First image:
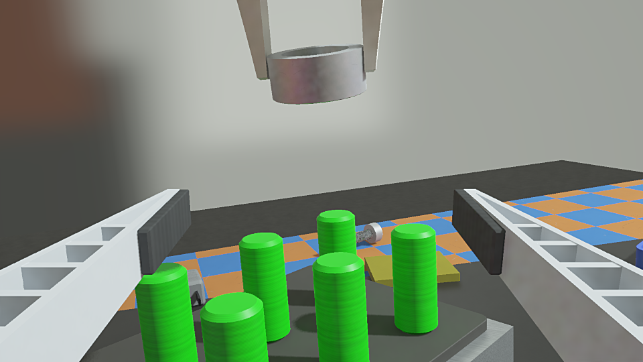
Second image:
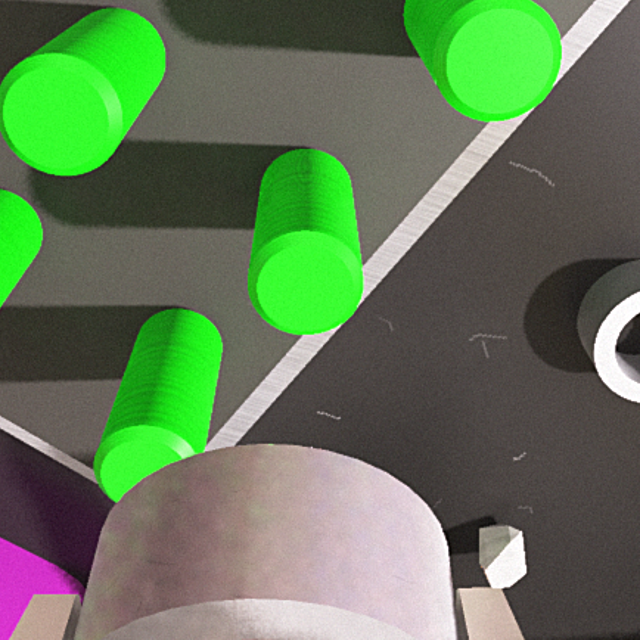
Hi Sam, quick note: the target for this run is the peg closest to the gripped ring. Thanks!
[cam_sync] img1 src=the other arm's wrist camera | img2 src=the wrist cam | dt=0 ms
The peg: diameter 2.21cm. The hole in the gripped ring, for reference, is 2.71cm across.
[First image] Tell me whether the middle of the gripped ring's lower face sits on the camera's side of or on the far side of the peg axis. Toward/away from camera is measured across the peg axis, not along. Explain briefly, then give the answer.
The first image: leading end at (319, 93), peg at (337, 259)
The second image: leading end at (273, 563), peg at (305, 289)
Let g be the gap along the axis, d the offset away from the first image's camera, and s the offset to the right in the first image
s ≈ -3.0 mm
In the first image it looks 66.8 mm out along the axis: 0.94 g + 0.34 d = 66.8
In the second image it looks 30.2 mm out along the axis: 0.46 g - 0.88 d - 0.13 s = 30.2
Solving: g = 70.1 mm, d = 2.8 mm
So: far side
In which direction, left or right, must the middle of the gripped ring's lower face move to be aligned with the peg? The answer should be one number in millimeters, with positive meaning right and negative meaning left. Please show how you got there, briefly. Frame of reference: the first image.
Leading end at (319, 93), peg at (337, 259)
Gap along the axis ≈ 70.0 mm
Pushed straight on, it lands at (330, 257)
Its miss has a component of 6.9 px left
Scale that way ≈ 2.33 px/mm
Offset = 6.9 / 2.33 = 3.0 mm
So: 3.0
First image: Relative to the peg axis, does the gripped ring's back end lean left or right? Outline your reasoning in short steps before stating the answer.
Leading end at (319, 93)
10 mm back along its center line: (316, 68)
If it were straight, that would be at (317, 68)
The difference has a component of 1.0 px left
At about 2.49 px/mm, that's 1.0 / 2.49 = 0.4 mm
Its back end leans asin(0.4 / 10) = 2° that way, so its leading end points right
So: left
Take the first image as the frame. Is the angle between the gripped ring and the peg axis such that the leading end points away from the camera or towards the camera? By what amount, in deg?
away, 10°
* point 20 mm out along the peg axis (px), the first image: (334, 213)
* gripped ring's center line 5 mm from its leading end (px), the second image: (271, 605)
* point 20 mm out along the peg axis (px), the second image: (305, 345)
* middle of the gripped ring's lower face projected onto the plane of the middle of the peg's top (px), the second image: (287, 277)
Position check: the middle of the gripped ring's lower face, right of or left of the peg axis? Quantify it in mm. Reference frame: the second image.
left, 3.4 mm
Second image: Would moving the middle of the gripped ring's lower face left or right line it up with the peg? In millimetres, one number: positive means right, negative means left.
3.4
